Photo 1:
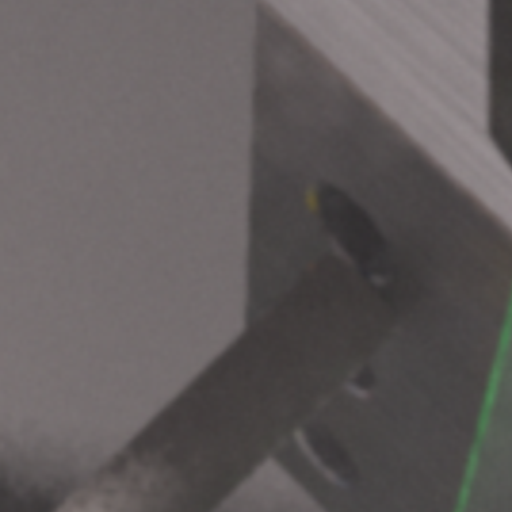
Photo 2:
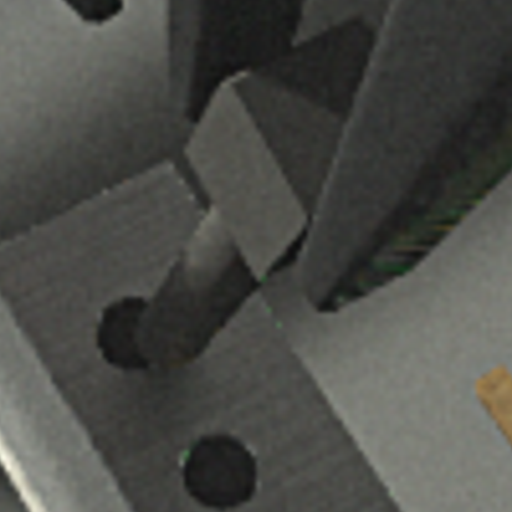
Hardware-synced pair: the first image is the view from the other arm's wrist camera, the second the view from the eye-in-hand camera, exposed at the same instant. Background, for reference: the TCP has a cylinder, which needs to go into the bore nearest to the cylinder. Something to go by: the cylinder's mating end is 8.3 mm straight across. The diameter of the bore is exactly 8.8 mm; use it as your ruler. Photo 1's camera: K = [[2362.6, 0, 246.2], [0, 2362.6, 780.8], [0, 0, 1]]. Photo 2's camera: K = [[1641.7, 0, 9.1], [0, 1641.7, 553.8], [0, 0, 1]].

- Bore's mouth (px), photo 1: x=350, y=233
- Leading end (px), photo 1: x=362, y=292
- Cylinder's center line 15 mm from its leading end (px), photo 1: x=221, y=427
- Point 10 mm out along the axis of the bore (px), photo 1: x=255, y=314
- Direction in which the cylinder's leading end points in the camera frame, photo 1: [0.72, -0.70, 0.03]
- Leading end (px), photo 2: x=170, y=334
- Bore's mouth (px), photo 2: x=133, y=333
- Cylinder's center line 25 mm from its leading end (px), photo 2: x=216, y=273
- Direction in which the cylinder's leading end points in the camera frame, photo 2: [-0.09, 0.12, 0.99]
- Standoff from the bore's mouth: 1.7 mm
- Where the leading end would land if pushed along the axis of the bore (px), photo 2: x=169, y=340
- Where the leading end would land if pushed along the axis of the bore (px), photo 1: x=378, y=279
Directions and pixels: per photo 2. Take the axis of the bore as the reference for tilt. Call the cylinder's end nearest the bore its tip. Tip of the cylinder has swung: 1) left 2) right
1
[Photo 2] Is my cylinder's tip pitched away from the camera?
Yes.
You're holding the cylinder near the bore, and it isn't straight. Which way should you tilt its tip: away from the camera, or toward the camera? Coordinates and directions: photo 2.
toward
